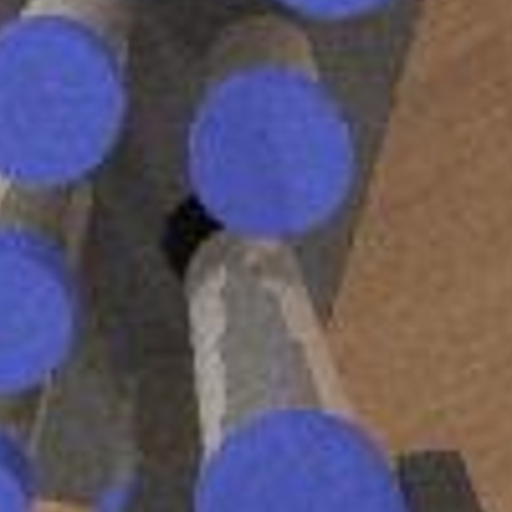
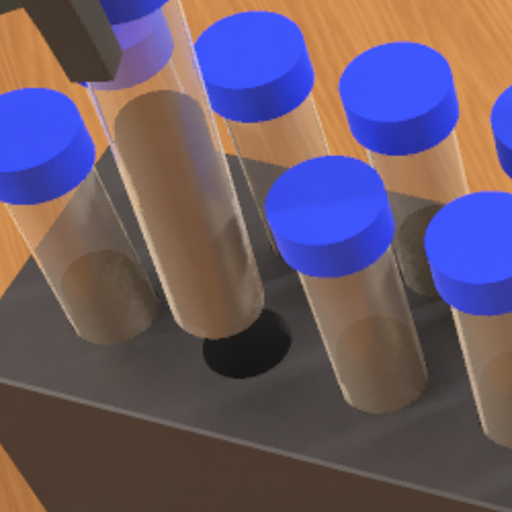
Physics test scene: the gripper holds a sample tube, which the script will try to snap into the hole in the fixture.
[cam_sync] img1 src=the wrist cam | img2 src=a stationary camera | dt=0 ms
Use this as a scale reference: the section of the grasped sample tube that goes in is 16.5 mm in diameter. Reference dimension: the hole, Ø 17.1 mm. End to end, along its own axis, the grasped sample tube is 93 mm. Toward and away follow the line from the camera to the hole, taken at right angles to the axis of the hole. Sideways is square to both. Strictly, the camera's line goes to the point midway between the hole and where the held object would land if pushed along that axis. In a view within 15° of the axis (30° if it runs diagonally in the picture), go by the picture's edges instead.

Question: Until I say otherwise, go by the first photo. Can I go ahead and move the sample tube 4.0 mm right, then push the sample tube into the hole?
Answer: Not yet. That move goes the wrong way. Tilt the sample tube's back end 2.9 deg left and 5.2 deg away from the camera, pivoting on its tip. Move the sample tube 4.0 mm left. Then push it straight in.
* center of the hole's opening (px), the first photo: (215, 240)
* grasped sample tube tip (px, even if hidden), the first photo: (242, 278)
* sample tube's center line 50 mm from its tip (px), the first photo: (268, 388)
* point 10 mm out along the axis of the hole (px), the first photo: (215, 262)
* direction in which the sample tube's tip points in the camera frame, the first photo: [-0.10, -0.34, 0.94]
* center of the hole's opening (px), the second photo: (247, 342)
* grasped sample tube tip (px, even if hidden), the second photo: (219, 304)
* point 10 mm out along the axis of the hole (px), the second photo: (234, 311)
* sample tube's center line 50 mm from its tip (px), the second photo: (161, 129)
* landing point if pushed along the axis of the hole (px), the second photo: (243, 359)
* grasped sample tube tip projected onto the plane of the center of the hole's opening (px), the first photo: (240, 240)
